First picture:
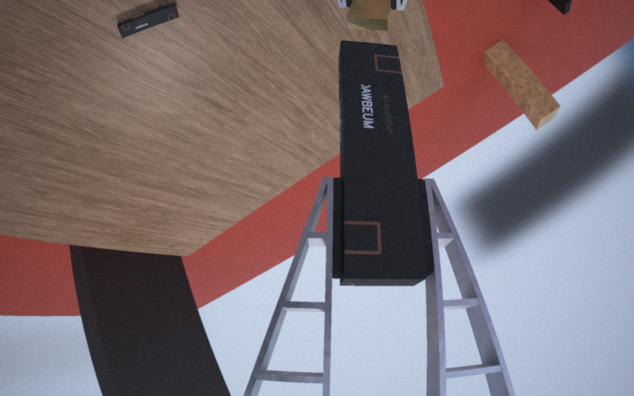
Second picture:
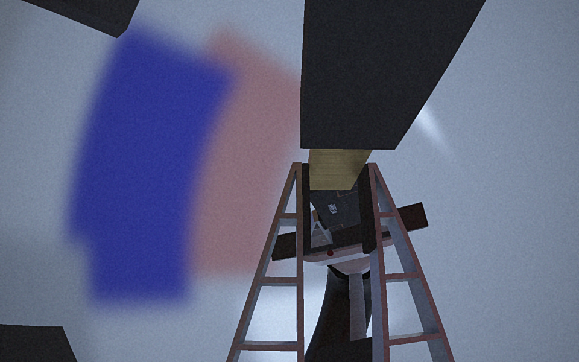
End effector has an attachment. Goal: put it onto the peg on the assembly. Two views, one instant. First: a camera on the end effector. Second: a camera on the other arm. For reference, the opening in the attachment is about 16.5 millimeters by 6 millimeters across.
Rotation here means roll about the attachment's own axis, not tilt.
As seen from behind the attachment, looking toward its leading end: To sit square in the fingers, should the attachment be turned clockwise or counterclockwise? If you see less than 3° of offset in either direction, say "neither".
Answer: Counterclockwise
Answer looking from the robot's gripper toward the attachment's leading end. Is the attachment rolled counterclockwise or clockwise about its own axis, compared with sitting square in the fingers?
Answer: Clockwise
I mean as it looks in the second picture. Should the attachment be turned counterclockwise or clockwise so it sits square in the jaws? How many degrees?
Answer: Clockwise, 4°
